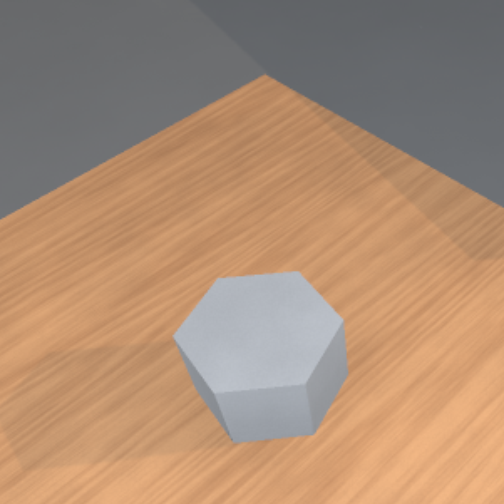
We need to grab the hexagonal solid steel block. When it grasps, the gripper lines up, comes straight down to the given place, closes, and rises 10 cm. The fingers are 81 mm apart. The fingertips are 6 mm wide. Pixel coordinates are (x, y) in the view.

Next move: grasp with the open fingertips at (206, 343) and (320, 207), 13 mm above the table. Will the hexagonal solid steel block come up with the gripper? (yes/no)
no
